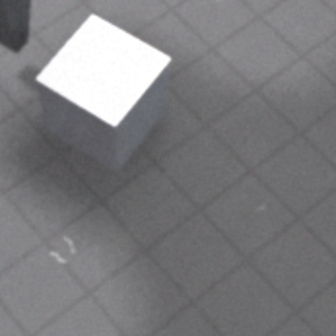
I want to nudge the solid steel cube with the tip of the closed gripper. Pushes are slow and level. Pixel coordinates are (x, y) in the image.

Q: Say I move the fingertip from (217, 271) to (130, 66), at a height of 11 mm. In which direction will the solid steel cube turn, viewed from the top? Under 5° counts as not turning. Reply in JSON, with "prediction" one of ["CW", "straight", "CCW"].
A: {"prediction": "CCW"}
